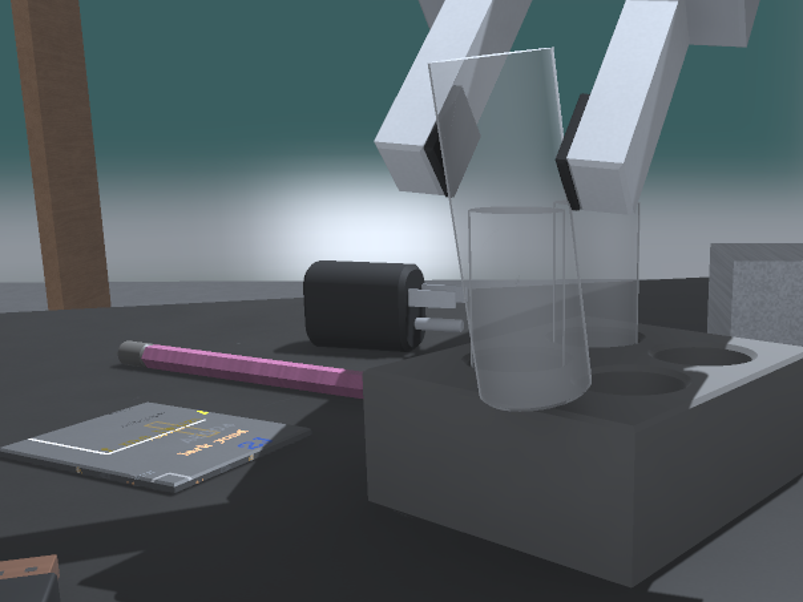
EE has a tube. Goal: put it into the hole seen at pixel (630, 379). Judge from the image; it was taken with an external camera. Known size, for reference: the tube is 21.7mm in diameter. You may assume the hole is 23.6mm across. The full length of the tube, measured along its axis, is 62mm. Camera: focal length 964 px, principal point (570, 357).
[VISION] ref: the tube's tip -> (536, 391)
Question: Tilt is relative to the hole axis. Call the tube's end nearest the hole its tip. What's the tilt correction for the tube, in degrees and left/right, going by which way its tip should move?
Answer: 7° left

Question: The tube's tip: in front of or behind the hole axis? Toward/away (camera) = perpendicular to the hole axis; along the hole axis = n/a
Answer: in front

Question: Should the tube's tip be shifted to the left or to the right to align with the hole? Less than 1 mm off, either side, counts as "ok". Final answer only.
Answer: right

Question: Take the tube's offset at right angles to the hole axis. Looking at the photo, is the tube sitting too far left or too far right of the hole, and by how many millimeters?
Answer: Too far left, 19.1 mm

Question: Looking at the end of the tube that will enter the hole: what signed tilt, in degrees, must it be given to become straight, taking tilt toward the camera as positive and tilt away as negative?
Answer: 6°

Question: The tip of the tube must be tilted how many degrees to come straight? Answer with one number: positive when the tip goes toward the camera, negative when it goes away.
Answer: +6°
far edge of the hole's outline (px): (628, 366)
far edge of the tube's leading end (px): (538, 374)
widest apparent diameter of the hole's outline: 110 px
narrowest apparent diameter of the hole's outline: 28 px
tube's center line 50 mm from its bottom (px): (500, 126)
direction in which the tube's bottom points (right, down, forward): [0.11, 0.94, 0.32]
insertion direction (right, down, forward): [0.00, 0.97, 0.23]
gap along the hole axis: 2.8 mm
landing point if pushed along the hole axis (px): (536, 405)
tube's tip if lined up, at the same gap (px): (631, 366)
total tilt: 9°
